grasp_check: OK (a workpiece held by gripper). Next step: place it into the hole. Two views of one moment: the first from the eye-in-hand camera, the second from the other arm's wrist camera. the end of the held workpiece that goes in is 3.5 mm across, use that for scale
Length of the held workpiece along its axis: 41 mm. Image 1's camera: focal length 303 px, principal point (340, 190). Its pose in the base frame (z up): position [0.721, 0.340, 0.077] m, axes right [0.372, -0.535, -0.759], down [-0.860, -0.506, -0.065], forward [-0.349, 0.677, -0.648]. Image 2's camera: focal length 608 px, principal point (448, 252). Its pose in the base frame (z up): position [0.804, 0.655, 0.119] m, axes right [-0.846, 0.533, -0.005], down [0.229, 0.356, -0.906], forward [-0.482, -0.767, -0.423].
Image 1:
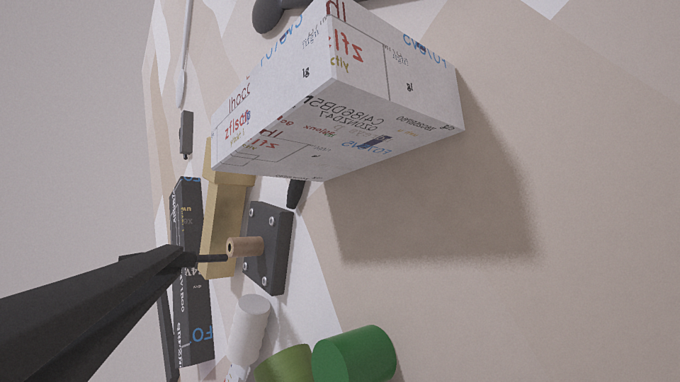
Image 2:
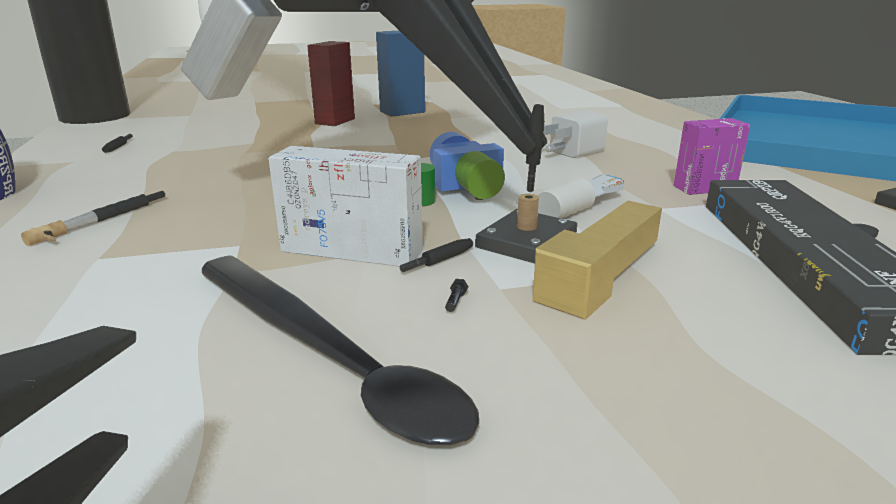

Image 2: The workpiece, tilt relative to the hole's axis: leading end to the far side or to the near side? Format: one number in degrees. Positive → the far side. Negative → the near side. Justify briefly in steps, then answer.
Leading end at (530, 191)
30 mm back along its center line: (536, 128)
If it were straight, that would be at (533, 127)
The difference has a component of 0.7 px to the near side
At about 0.53 px/mm, that's 0.7 / 0.53 = 1.3 mm
Its back end leans asin(1.3 / 30) = 2° that way, so its leading end points to the far side
Answer: 2
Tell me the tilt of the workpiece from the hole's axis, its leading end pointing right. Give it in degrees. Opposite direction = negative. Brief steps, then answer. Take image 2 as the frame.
Leading end at (530, 191)
30 mm back along its center line: (536, 128)
If it were straight, that would be at (533, 127)
The difference has a component of 2.9 px right
At about 2.25 px/mm, that's 2.9 / 2.25 = 1.3 mm
Its back end leans asin(1.3 / 30) = 2° that way, so its leading end points left
Answer: -2
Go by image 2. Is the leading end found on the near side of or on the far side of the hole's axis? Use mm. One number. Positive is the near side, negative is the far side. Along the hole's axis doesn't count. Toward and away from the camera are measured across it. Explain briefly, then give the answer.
Image 2: leading end at (530, 191), hole at (528, 196)
Image 1: leading end at (227, 257), hole at (229, 247)
Let g be the gap along the axis, d the offset away from image 2's camera, and s the offset to the right in image 2
s ≈ 0.5 mm
In image 2 it looks 2.7 mm out along the axis: 0.94 g + 0.34 d = 2.7
In image 1 it looks 4.5 mm across the axis (down is positive): 0.98 d + 0.18 s = 4.5
Solving: g = 1.2 mm, d = 4.5 mm
Answer: -4.5
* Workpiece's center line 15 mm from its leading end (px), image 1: (191, 259)
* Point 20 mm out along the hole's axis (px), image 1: (182, 250)
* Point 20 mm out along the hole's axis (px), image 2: (531, 155)
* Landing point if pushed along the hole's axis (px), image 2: (529, 193)
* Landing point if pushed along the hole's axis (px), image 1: (229, 257)
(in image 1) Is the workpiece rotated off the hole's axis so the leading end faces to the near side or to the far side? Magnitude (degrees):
3° to the near side
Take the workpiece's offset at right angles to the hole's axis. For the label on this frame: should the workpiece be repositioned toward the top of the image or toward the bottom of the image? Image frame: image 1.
Top
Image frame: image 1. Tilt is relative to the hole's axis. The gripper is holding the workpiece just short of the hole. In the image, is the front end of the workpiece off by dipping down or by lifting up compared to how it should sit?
down
